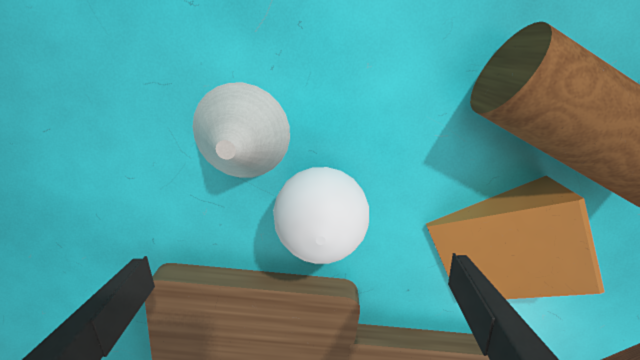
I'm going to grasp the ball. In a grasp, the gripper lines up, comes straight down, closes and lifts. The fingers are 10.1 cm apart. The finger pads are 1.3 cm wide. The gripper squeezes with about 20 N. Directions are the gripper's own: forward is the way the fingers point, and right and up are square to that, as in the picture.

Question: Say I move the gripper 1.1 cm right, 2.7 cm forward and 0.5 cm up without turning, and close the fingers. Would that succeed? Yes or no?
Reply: Yes

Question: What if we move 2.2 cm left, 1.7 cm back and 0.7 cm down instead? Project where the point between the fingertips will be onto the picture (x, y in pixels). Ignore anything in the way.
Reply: [222, 325]

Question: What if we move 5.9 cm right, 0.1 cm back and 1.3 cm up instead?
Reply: [481, 236]

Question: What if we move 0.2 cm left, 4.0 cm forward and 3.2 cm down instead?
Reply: [304, 272]
